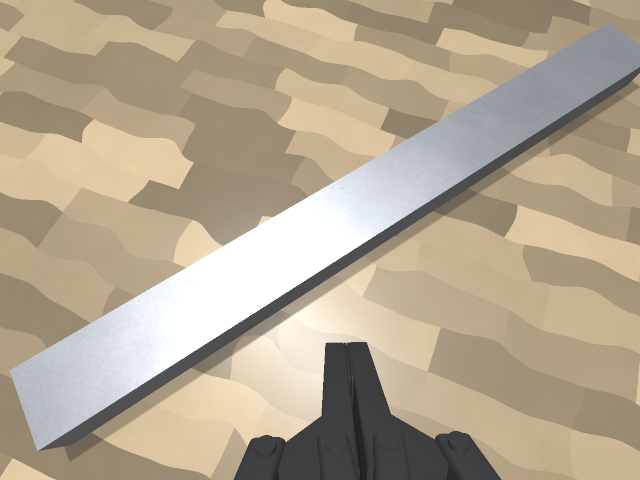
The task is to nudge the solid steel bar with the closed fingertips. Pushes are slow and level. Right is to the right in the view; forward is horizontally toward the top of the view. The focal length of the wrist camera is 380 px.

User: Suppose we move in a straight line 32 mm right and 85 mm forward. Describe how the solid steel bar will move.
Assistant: It slides along with almost no turn.

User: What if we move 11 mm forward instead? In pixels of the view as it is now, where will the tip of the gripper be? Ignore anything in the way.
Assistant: (344, 332)

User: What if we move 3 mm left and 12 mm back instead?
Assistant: (336, 405)

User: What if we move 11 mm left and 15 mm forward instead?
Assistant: (313, 318)

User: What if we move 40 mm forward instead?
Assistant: (342, 252)

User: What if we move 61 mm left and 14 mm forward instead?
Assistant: (162, 322)
